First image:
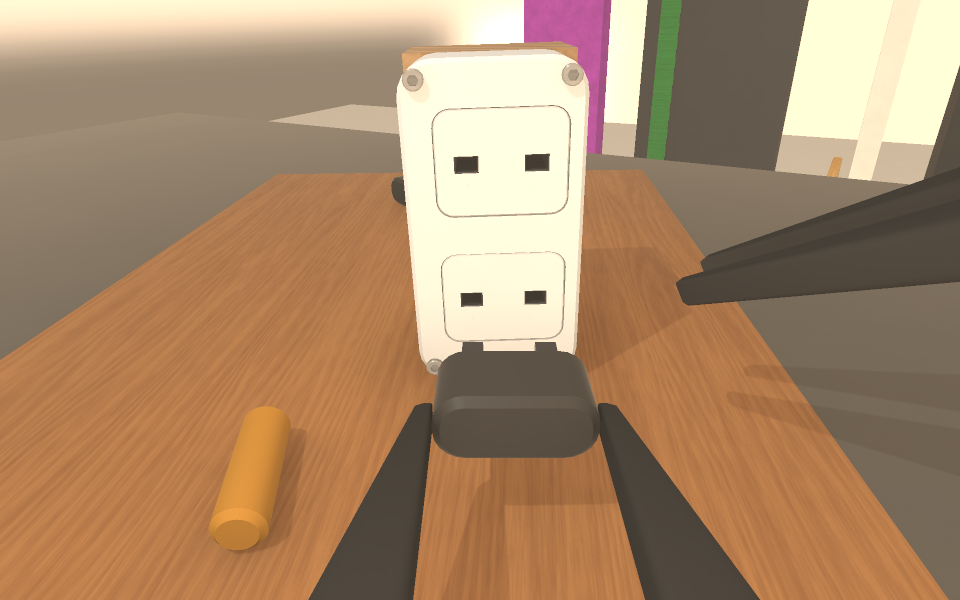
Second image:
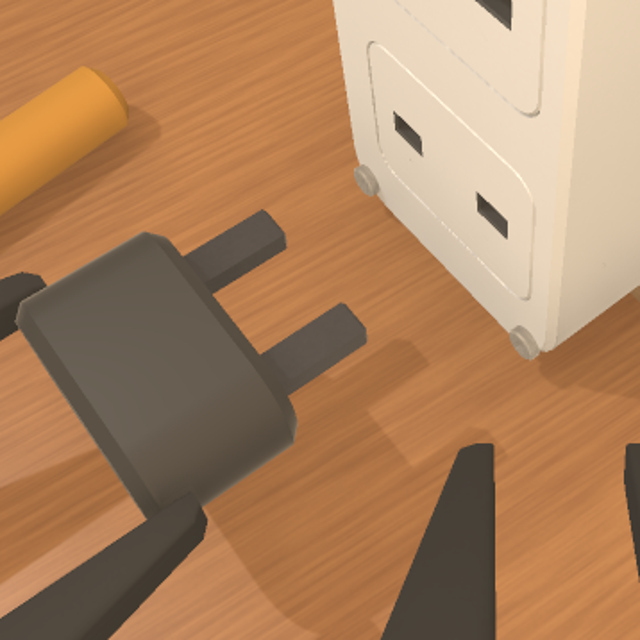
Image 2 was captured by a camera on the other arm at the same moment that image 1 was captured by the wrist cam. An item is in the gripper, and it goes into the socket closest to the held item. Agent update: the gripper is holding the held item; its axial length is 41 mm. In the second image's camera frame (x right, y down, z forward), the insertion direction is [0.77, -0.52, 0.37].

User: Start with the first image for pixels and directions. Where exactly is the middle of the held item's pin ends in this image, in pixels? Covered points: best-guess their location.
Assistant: x=508, y=346
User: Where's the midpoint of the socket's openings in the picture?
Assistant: x=503, y=298
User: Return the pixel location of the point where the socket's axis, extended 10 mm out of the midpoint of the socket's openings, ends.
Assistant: x=505, y=312
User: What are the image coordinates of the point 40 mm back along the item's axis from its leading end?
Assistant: x=516, y=431
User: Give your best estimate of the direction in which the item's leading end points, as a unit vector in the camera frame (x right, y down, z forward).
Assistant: [0.00, -0.45, 0.90]
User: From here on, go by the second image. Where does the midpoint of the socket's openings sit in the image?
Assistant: x=448, y=173
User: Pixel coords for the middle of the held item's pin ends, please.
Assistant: x=315, y=273
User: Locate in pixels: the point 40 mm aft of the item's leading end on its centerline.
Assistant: x=86, y=418
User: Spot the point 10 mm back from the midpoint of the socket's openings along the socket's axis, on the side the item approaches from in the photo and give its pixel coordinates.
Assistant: x=400, y=205
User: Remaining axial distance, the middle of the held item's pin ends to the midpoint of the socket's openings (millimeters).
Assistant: 27.0 mm
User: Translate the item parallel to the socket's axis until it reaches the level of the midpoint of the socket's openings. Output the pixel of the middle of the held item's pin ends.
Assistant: x=450, y=185
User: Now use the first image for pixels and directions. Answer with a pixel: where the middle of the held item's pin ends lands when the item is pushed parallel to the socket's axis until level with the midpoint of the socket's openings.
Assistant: x=504, y=306
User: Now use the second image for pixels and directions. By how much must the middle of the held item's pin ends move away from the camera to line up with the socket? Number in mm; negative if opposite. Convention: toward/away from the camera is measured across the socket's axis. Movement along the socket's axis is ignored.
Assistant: -2.4
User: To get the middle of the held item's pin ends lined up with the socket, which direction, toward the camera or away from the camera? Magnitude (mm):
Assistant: toward, 2.4 mm
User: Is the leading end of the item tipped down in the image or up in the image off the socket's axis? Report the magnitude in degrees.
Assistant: down, 1°
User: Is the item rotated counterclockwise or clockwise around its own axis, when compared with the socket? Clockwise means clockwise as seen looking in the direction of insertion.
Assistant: clockwise
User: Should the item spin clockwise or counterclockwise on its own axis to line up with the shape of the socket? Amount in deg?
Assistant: counterclockwise, 2°
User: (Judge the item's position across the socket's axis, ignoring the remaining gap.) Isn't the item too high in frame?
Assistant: No
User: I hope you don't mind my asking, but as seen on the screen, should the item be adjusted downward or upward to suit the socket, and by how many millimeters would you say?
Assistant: Upward, 1.8 mm
